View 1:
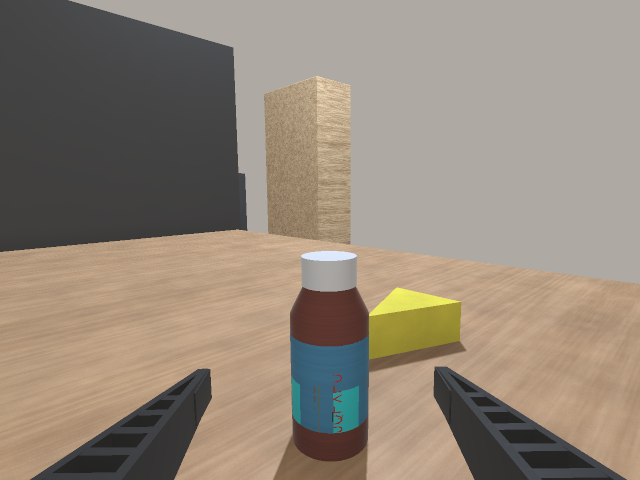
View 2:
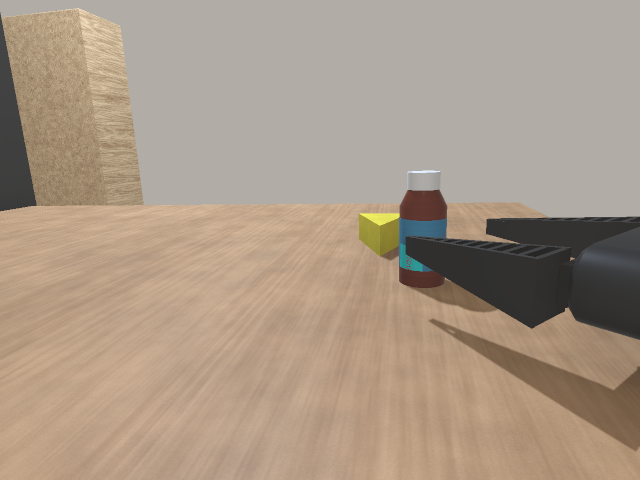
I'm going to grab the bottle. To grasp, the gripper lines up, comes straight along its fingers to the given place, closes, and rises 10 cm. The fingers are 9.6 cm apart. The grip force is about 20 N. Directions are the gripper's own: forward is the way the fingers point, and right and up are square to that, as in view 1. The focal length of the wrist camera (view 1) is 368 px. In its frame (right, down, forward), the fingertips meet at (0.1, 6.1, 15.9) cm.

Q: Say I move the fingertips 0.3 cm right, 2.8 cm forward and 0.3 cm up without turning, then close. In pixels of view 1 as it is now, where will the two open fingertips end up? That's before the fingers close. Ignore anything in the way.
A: (232, 349) and (422, 347)

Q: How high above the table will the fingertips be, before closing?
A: 5.1 cm

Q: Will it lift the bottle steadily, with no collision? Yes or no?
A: Yes

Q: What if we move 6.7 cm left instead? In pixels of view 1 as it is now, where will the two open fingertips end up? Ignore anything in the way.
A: (56, 385) and (278, 382)

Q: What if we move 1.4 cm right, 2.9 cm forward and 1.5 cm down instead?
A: (256, 381) and (442, 379)

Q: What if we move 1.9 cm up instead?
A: (208, 341) and (435, 339)

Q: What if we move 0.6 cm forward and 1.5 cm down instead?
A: (216, 407) and (428, 405)
